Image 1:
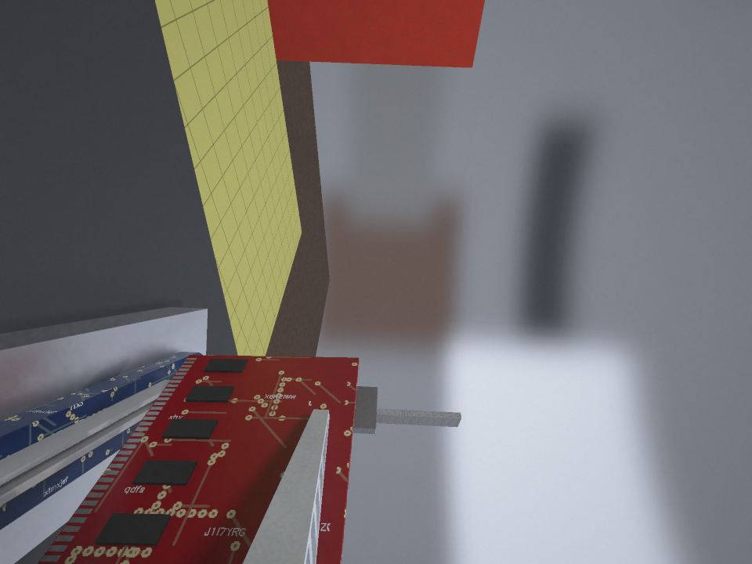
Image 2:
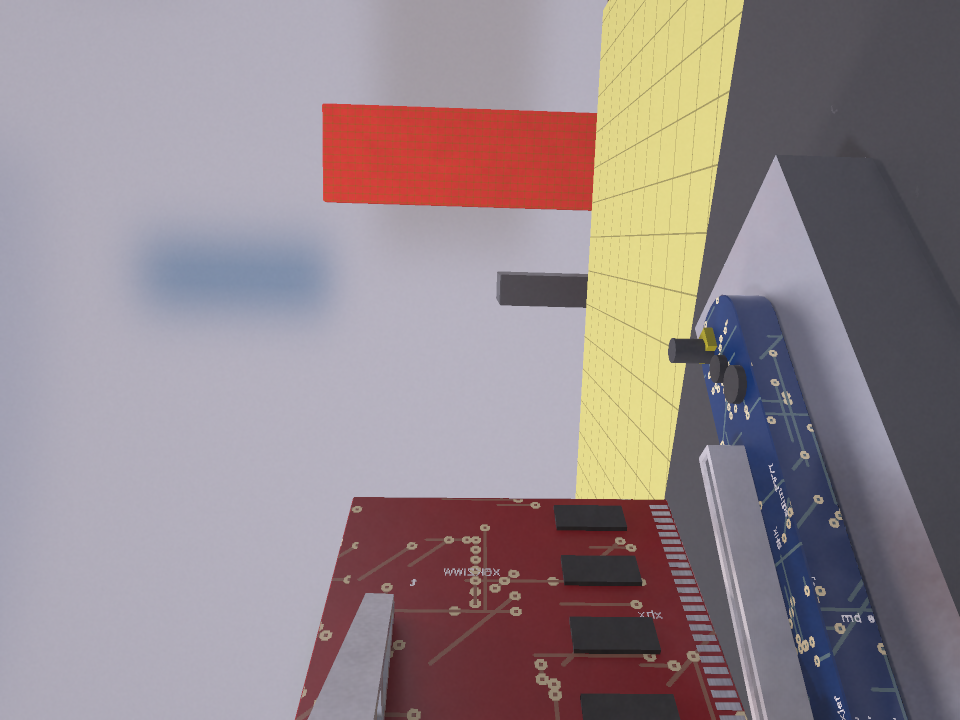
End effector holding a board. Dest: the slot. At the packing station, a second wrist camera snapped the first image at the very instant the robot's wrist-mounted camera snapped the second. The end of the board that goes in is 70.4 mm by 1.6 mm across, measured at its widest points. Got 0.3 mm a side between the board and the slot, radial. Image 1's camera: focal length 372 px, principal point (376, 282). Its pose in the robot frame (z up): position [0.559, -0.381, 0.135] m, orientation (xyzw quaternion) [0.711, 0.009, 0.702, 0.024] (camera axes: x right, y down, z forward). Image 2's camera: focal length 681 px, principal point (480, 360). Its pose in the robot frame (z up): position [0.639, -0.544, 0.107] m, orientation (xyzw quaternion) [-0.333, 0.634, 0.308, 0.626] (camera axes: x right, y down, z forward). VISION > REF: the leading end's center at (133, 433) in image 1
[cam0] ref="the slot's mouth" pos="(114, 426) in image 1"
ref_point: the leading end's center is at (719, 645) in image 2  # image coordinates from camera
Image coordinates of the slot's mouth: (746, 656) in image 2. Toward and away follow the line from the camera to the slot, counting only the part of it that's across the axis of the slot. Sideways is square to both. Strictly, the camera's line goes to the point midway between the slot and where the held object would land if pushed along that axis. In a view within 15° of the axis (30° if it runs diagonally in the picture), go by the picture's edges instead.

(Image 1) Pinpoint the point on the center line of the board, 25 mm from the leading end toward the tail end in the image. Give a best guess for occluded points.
(218, 434)

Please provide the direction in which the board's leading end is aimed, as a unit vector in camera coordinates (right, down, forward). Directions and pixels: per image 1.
[-1.00, -0.01, 0.01]

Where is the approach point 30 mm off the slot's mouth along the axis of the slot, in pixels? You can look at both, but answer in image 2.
(561, 653)

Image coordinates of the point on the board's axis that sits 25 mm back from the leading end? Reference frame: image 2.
(562, 644)

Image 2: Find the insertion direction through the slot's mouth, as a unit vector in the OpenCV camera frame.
[1.00, 0.03, 0.03]

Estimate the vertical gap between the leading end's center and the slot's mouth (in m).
0.0050

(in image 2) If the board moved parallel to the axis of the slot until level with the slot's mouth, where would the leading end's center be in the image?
(749, 646)

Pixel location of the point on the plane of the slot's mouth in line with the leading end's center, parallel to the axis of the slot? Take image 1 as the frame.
(117, 432)

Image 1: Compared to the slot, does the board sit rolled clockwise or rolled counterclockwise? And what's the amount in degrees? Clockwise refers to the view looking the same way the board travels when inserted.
26° counterclockwise

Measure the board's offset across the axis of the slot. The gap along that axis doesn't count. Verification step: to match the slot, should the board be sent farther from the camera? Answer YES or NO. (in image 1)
NO

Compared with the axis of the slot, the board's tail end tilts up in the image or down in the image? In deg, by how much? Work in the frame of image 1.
2° up

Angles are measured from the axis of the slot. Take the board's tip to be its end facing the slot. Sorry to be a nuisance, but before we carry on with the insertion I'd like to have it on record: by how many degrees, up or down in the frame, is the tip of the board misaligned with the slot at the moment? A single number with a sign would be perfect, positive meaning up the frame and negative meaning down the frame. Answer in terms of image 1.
-2°

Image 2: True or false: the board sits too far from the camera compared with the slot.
False

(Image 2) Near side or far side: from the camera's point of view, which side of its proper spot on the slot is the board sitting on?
Near side

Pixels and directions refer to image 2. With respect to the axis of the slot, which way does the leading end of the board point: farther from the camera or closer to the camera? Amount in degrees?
2° closer

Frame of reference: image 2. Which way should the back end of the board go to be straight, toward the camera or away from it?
Toward the camera, by 2°.
